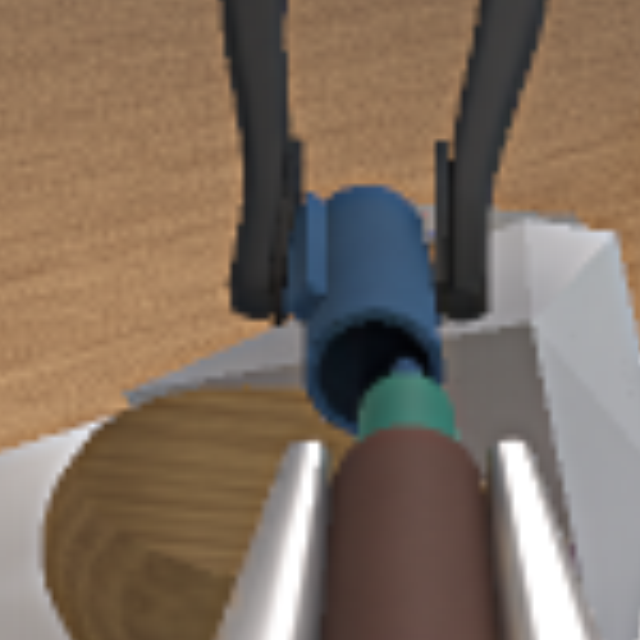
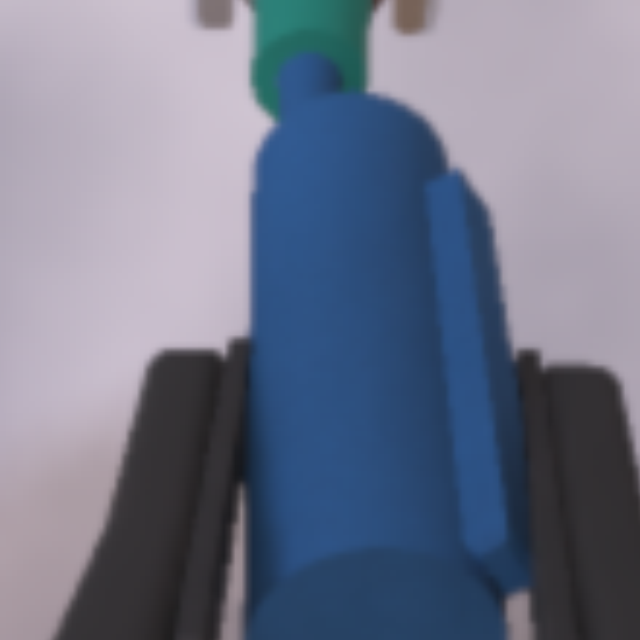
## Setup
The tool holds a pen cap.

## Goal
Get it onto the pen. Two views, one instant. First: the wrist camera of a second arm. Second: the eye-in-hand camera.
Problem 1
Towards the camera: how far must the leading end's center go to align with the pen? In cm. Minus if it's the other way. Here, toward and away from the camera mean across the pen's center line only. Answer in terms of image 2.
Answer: 0.0

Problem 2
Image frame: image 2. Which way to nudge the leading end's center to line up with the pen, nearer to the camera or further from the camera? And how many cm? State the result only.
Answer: 0.0 cm

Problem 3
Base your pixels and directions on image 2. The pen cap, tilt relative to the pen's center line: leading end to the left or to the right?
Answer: left

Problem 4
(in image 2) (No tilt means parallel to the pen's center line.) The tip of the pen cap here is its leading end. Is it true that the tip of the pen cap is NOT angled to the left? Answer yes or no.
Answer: no
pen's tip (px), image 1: (406, 373)
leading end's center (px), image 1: (374, 374)
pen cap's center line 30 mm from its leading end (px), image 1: (367, 263)
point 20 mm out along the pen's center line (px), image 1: (405, 295)
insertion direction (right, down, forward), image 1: [0.01, 0.25, -0.97]
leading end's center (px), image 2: (350, 174)
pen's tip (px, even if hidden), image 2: (306, 167)
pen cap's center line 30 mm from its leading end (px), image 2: (370, 536)
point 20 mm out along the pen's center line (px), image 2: (299, 386)
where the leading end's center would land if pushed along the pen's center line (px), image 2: (350, 171)
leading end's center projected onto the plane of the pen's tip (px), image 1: (374, 375)
